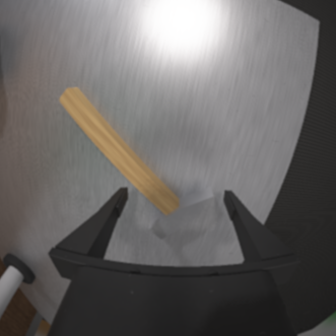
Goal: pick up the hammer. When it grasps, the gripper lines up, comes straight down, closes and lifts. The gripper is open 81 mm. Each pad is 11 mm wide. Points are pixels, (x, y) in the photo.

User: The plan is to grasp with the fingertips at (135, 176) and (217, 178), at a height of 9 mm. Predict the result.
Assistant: A finger hits the hammer on the way in.
